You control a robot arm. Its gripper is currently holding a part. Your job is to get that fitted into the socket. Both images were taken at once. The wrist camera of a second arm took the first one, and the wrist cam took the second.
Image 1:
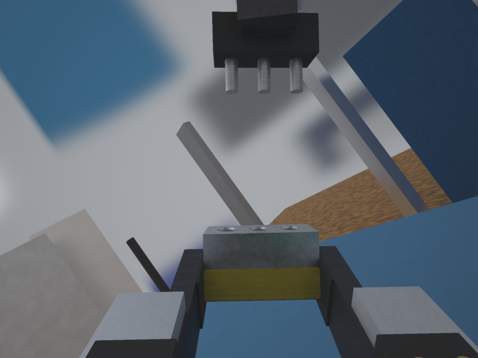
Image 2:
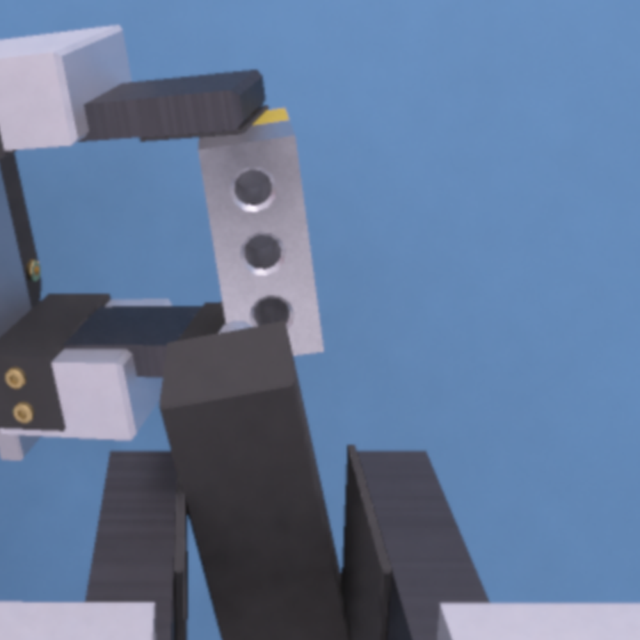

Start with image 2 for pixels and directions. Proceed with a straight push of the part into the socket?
No. Roll the part 4° clockwise, as seen from its rear end. Shift the part 0.4 cm to the right and 0.3 cm toward the viewer. Then push it straight in.

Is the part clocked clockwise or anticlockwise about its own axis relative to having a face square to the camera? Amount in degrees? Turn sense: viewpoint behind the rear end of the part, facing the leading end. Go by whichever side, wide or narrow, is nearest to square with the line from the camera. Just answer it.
9° anticlockwise

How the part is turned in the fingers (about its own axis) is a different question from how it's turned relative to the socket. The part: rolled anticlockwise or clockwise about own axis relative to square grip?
anticlockwise
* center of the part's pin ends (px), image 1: (264, 91)
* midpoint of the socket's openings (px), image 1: (259, 228)
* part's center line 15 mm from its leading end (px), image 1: (263, 51)
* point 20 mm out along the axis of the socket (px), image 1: (257, 176)
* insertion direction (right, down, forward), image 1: [0.02, 1.00, -0.01]
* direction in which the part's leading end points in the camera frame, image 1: [0.03, 1.00, 0.01]
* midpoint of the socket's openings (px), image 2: (262, 253)
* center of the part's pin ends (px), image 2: (258, 424)
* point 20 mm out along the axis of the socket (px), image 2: (269, 298)
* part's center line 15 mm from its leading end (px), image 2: (262, 496)
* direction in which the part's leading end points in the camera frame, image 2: [0.05, -0.29, 0.96]
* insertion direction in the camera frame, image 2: [0.03, -0.29, 0.96]
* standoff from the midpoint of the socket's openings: 5.1 cm
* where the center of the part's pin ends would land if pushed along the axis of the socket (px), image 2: (244, 272)
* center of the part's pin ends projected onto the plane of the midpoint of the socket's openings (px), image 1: (268, 230)

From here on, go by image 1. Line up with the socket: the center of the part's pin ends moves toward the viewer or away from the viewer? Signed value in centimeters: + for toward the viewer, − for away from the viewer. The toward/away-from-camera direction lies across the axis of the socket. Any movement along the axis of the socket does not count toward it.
-0.3

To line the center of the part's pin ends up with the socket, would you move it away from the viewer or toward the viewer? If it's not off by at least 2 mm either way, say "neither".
away
